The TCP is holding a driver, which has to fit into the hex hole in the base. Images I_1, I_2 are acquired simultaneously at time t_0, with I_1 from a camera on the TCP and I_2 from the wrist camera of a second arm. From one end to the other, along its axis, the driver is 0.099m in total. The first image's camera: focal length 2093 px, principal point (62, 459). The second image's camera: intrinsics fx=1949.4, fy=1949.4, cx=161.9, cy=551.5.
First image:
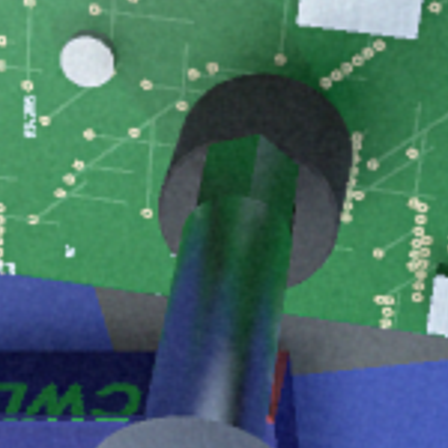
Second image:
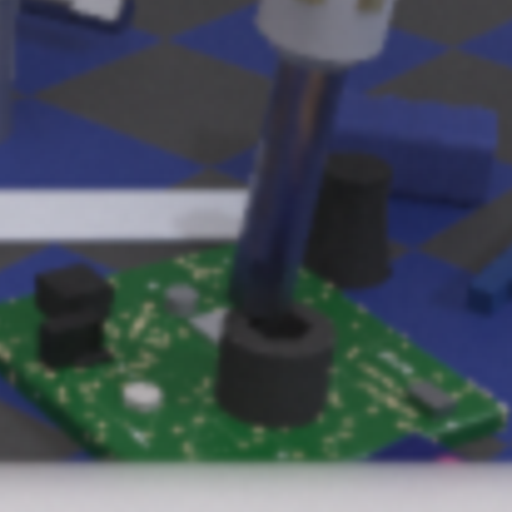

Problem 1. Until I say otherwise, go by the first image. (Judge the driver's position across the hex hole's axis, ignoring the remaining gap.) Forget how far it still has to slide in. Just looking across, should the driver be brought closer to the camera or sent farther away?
farther away
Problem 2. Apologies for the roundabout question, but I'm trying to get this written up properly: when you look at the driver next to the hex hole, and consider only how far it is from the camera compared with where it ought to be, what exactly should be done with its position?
Move it farther from the camera
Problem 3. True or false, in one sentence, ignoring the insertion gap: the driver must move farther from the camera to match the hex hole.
True, it must move farther from the camera.
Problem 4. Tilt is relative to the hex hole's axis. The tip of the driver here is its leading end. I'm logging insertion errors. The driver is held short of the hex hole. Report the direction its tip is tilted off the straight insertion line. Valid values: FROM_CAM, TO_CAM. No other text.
TO_CAM
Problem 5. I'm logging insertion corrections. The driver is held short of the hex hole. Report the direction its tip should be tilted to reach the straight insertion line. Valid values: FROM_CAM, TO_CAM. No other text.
FROM_CAM
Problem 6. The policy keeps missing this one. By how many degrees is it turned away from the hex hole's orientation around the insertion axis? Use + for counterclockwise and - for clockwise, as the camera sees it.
-9°
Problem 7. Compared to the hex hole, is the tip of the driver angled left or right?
Left.
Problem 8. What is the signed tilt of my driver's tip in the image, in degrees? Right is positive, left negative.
-3°
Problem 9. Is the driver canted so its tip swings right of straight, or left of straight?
Left
